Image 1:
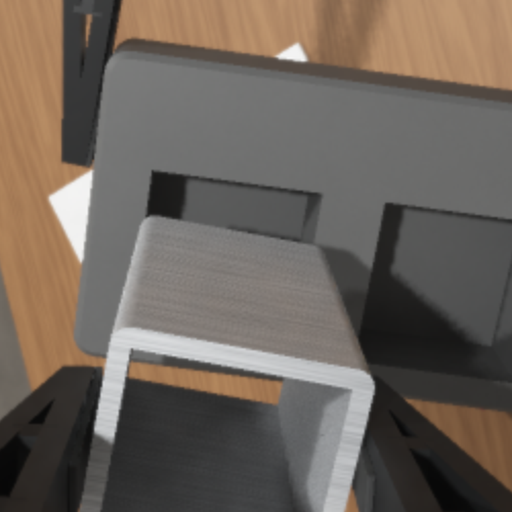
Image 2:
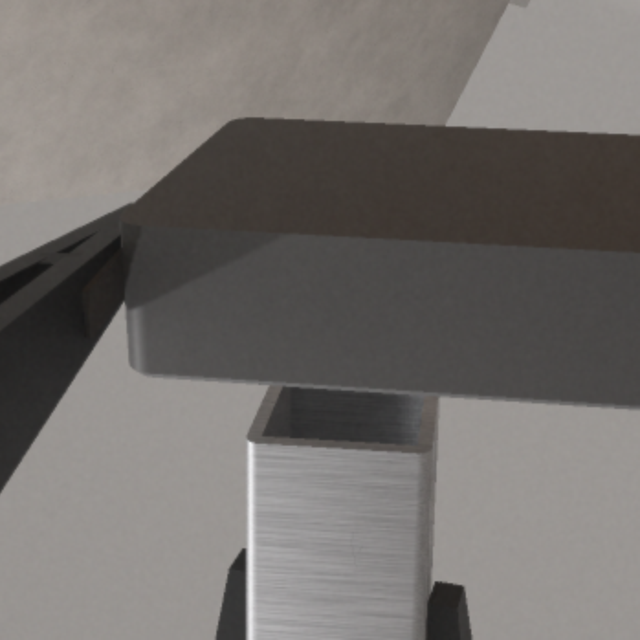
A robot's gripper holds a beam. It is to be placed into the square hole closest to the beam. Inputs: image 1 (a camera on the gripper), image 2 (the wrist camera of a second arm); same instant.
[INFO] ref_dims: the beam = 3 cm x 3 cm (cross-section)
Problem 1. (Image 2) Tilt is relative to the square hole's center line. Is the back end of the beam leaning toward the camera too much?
Yes

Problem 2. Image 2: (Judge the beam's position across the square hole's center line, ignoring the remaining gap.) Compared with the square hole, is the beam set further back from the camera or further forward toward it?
Further back

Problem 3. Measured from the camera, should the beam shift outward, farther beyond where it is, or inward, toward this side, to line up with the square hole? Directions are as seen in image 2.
Inward

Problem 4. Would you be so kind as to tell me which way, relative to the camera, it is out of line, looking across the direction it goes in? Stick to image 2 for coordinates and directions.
Away from the camera

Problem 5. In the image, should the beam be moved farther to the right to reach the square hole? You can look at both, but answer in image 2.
Yes
